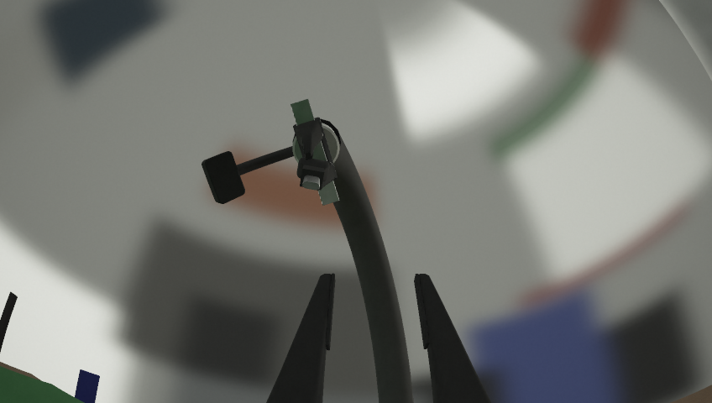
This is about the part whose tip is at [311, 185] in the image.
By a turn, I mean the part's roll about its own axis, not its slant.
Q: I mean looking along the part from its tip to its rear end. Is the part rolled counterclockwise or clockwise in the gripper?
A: clockwise
